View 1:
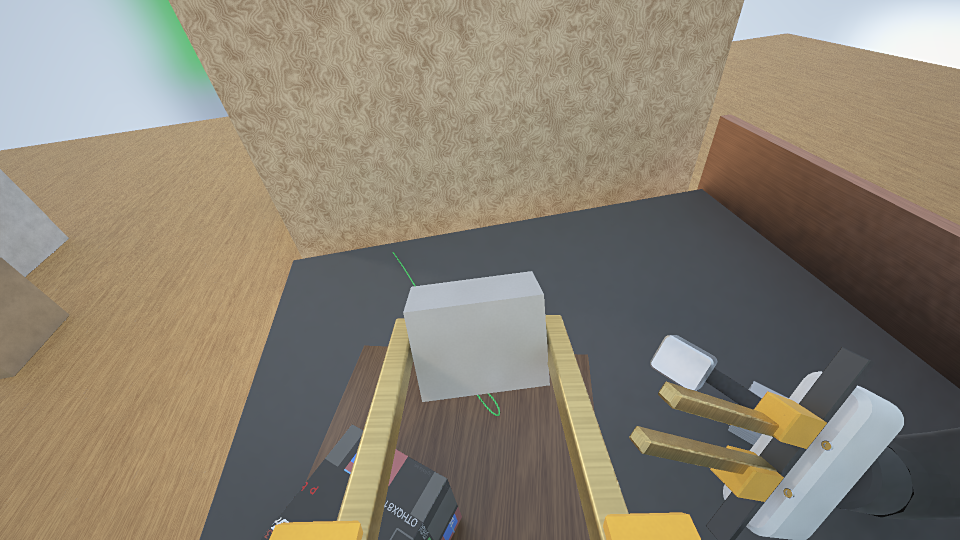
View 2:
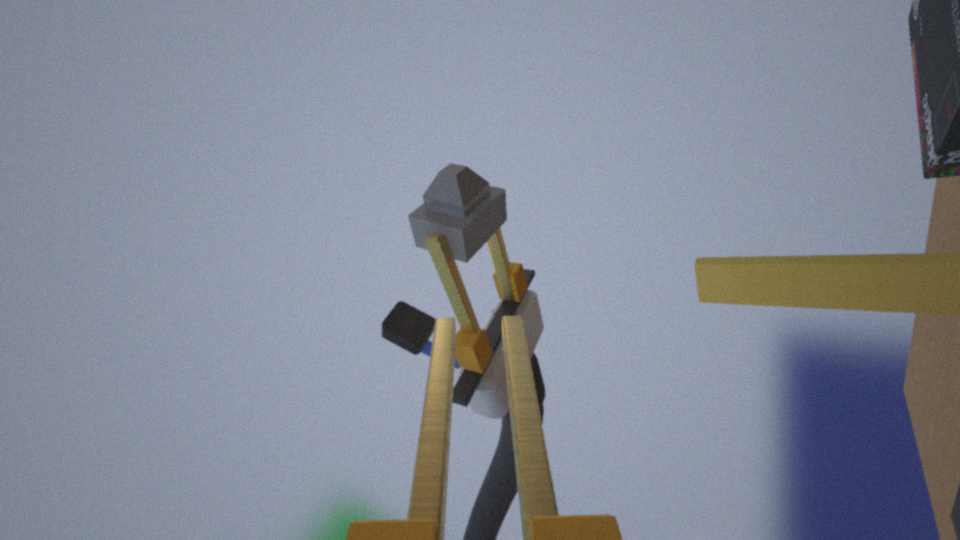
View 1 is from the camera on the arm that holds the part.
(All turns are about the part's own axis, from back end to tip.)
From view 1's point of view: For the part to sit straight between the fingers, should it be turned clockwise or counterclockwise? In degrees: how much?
6° clockwise
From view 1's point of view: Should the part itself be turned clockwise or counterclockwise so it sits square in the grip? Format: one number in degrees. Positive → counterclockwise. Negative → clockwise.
-6
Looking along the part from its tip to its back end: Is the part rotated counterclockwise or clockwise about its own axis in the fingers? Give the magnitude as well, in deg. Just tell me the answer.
6° clockwise
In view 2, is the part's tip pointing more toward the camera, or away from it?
toward
